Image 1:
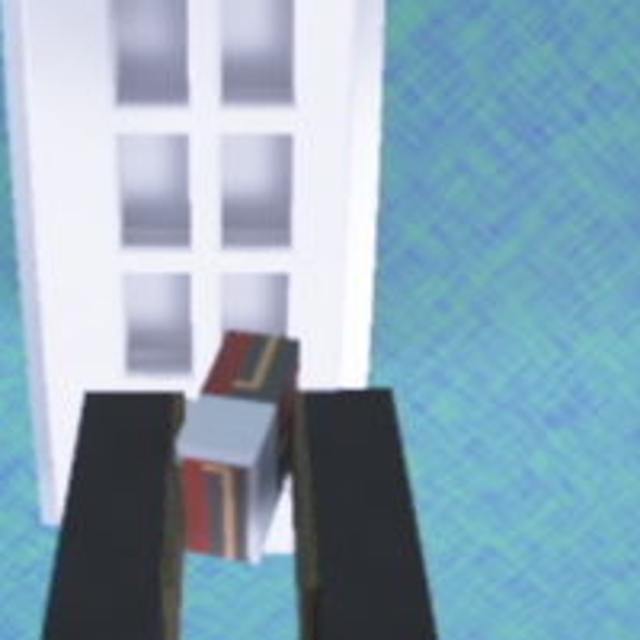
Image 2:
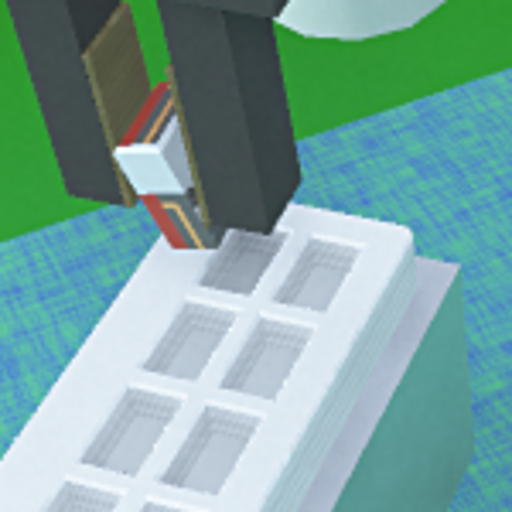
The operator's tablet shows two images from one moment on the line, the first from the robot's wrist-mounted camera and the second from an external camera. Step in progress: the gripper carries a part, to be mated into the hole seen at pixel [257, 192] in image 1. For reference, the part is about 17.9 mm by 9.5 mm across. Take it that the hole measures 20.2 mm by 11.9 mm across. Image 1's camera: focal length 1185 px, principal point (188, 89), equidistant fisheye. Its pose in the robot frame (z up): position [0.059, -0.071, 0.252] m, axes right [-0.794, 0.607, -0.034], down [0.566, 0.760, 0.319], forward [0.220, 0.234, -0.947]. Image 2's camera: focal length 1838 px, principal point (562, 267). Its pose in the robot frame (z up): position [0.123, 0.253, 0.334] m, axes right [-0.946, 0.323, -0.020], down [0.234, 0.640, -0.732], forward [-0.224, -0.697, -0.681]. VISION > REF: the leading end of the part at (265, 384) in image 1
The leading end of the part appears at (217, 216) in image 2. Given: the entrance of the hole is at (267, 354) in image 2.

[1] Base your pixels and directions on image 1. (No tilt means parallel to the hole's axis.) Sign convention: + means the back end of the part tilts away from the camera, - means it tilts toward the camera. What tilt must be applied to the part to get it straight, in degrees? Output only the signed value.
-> -5
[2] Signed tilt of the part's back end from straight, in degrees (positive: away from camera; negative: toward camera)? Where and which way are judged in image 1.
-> +5°
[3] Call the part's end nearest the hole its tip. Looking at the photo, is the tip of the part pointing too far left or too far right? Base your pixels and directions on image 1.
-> It's pointing too far right.
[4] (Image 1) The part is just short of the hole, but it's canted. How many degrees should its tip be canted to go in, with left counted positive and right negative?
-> +15°
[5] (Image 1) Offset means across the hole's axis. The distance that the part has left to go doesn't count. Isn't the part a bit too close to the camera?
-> No
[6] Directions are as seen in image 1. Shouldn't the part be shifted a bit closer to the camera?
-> Yes
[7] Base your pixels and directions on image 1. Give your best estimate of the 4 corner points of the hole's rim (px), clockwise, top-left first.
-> (220, 134), (295, 134), (292, 248), (220, 248)
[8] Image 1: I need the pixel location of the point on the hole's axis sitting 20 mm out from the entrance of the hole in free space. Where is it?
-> (260, 247)
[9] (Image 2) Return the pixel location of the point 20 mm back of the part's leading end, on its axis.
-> (168, 133)
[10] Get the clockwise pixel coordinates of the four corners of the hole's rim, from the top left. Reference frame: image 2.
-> (260, 314), (315, 326), (273, 397), (217, 384)
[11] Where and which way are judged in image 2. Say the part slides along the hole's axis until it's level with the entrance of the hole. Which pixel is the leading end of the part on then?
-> (250, 385)
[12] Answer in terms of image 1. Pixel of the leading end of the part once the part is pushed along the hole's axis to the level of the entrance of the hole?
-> (259, 240)
